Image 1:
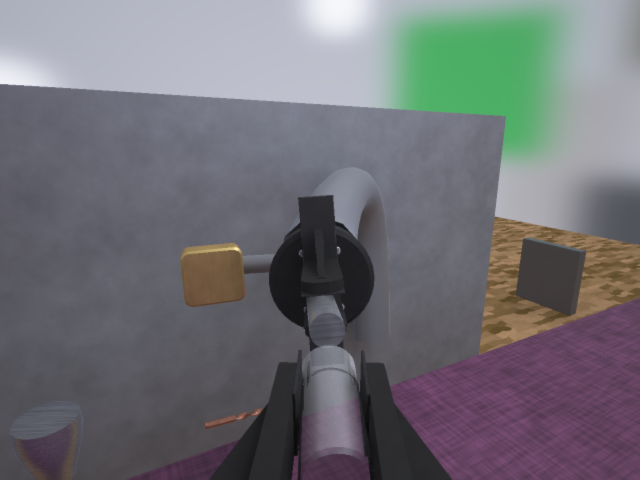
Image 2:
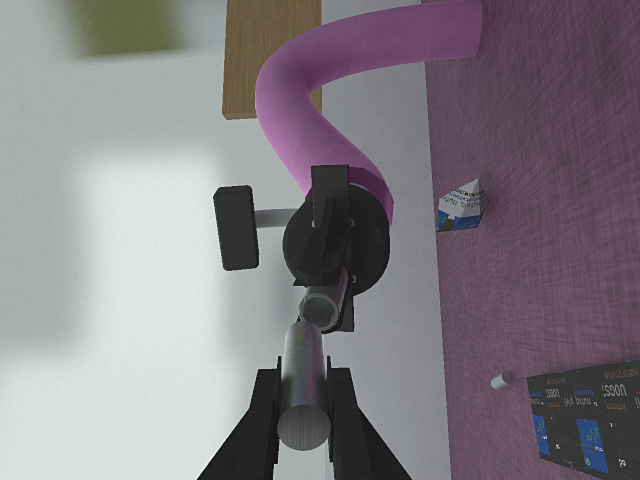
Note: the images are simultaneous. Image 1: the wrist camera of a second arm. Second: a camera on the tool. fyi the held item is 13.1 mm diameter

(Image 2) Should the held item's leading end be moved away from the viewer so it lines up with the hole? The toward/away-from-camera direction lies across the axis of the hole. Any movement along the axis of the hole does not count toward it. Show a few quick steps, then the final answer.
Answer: Image 2: tip at (303, 337), hole at (318, 312)
Image 1: tip at (327, 330), hole at (328, 368)
Let g be the gap along the axis, d the offset away from image 2's camera, and s the offset to the right in image 2
s ≈ -1.9 mm
In image 2 it looks 10.1 mm out along the axis: 0.47 g + 0.88 d + 0.01 s = 10.1
In image 1 it looks 0.7 mm across the axis (right is positive): 0.95 d + 0.31 s = 0.7
Solving: g = 19.0 mm, d = 1.4 mm
=> No
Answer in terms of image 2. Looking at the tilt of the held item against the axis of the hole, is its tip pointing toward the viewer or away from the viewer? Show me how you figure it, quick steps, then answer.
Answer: Tip at (303, 337)
30 mm back along its center line: (303, 387)
If it were straight, that would be at (282, 391)
The difference has a component of 9.6 px toward the viewer
At about 2.94 px/mm, that's 9.6 / 2.94 = 3.3 mm
Its tail end leans asin(3.3 / 30) = 6° that way, so its tip points away from the viewer
=> Away
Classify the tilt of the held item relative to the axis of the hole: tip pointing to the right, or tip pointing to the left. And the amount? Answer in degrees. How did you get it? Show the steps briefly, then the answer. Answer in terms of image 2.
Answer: Tip at (303, 337)
30 mm back along its center line: (303, 387)
If it were straight, that would be at (282, 391)
The difference has a component of 18.5 px to the right
At about 3.52 px/mm, that's 18.5 / 3.52 = 5.3 mm
Its tail end leans asin(5.3 / 30) = 10° that way, so its tip points to the left
=> 10° left
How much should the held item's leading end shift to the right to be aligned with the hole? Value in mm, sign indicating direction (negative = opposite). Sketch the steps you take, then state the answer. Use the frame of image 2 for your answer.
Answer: Tip at (303, 337), hole at (318, 312)
Gap along the axis ≈ 19.1 mm
Pushed straight in, it lands at (313, 313)
Its miss has a component of 4.7 px to the left
Scale that way ≈ 2.48 px/mm
Offset = 4.7 / 2.48 = 1.9 mm
=> +1.9
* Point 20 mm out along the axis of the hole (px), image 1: (325, 335)
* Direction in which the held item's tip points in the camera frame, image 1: [0.08, 0.08, -0.99]
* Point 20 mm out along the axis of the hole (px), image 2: (309, 337)
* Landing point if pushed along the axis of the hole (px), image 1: (330, 361)
